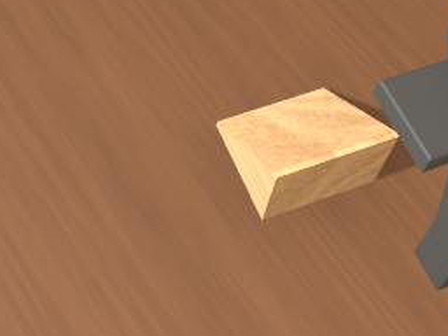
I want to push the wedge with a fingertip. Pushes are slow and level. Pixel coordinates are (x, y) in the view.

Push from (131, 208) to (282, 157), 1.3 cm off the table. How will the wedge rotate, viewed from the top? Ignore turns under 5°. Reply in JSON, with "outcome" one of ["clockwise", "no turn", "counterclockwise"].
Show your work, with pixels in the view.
In the view, it goes mostly right.
The center of mass is at (306, 150).
The push's line passes through the center of mass.
Pushing right, through the center of mass, slides it with almost no turn.
Answer: {"outcome": "no turn"}
